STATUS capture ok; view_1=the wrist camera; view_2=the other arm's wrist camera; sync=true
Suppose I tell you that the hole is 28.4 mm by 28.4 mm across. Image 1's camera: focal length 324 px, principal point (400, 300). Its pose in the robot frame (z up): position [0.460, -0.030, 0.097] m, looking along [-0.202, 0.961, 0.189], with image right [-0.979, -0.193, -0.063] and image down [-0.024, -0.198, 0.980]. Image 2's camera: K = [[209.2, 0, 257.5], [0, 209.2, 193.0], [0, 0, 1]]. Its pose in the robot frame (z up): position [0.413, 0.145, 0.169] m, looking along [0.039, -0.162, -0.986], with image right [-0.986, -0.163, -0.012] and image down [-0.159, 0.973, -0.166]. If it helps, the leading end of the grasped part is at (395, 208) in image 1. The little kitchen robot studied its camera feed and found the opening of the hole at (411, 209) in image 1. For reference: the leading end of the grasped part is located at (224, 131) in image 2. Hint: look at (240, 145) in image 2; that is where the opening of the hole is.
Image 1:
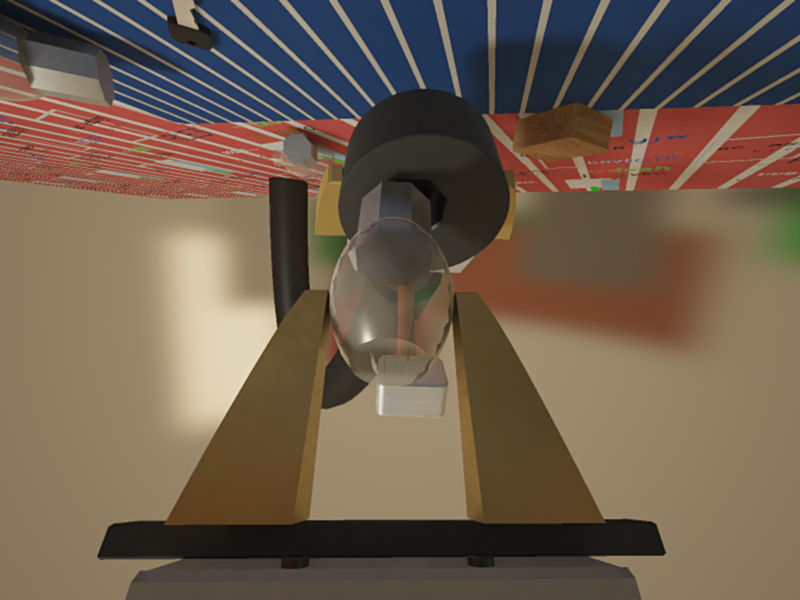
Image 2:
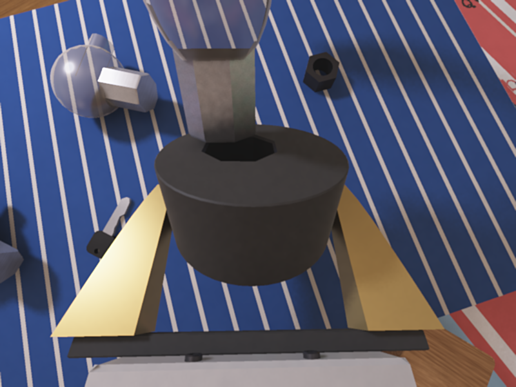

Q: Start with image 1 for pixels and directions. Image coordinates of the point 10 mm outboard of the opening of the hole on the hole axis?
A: (412, 225)
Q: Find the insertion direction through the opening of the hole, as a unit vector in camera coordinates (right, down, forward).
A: [0.00, -0.82, 0.58]
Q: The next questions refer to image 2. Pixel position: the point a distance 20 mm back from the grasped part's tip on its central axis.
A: (218, 78)
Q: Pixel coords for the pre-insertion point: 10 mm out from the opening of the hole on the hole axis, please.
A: (239, 121)
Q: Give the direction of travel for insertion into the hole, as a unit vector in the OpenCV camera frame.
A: [-0.02, 0.83, 0.56]
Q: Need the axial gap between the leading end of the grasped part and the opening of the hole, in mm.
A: 4.7
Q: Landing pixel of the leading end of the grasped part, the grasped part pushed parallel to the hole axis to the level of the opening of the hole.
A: (224, 142)
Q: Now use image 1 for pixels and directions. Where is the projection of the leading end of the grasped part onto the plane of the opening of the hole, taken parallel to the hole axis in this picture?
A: (395, 201)
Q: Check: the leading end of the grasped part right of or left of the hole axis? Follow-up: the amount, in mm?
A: 6.7 mm left
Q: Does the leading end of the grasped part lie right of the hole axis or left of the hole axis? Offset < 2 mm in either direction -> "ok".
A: left
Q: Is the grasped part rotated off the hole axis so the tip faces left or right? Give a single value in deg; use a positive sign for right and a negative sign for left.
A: +1.4
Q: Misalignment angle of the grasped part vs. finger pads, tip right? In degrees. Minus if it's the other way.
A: +1.4
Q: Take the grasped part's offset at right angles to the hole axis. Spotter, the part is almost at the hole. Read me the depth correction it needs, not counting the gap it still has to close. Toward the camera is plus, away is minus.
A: -4.6 mm
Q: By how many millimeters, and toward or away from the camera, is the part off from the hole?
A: 4.6 mm toward the camera.
